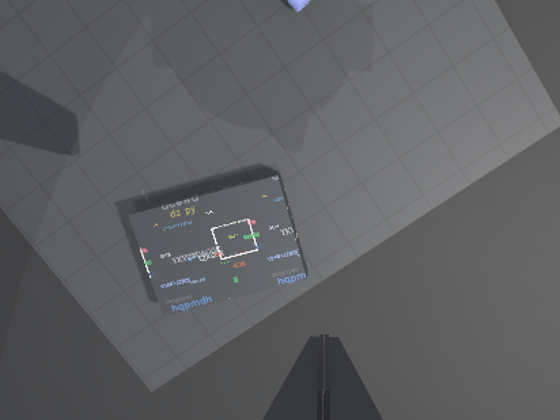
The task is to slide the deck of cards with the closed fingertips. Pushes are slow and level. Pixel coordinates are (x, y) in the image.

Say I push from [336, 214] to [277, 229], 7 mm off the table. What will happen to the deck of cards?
It slides along with almost no turn.

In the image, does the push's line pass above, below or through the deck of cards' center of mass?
Through it

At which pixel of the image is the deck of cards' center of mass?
[221, 244]

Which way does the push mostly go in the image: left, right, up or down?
left
